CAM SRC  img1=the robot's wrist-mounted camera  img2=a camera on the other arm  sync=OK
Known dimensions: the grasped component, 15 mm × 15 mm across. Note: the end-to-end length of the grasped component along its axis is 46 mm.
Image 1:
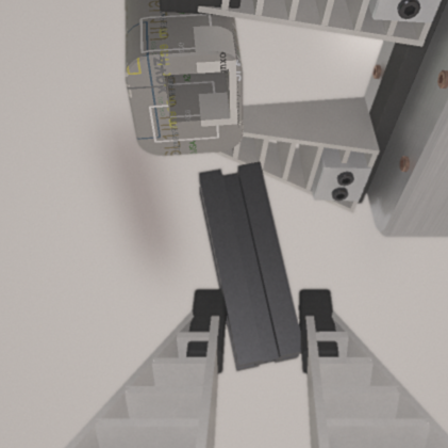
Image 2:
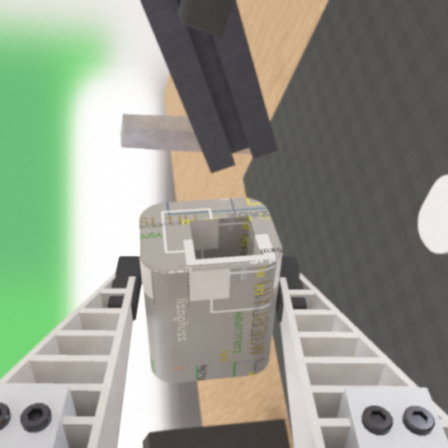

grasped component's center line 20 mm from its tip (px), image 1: (245, 255)
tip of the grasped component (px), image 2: (237, 142)
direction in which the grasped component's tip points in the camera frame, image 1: [-0.22, -0.95, 0.23]
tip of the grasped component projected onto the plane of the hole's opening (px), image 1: (218, 92)
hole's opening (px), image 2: (223, 236)
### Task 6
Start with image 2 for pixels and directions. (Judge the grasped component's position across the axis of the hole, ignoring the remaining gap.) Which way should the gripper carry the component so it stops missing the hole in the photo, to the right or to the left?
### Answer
It should carry it to the left.
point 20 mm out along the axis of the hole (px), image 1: (203, 151)
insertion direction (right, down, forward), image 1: [-0.12, -0.83, 0.55]
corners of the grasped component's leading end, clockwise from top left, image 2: (201, 134), (262, 113), (277, 150), (211, 173)
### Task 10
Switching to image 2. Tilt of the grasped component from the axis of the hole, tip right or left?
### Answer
right
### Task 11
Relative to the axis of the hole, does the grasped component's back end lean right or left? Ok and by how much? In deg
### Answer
17.6 degrees left
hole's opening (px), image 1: (198, 97)
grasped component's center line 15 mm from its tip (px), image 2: (218, 85)
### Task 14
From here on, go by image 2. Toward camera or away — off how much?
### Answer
5 mm toward the camera.
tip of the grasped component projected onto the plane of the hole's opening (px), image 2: (232, 249)
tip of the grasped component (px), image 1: (228, 178)
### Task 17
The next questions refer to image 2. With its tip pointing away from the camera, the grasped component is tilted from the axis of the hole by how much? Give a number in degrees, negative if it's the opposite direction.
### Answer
+10.4
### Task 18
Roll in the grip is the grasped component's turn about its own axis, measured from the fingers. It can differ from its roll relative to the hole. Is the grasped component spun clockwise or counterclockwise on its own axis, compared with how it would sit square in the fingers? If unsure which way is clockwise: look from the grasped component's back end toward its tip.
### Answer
clockwise
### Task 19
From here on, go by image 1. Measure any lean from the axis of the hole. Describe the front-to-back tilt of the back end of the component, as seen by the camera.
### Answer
Leaning away from the camera
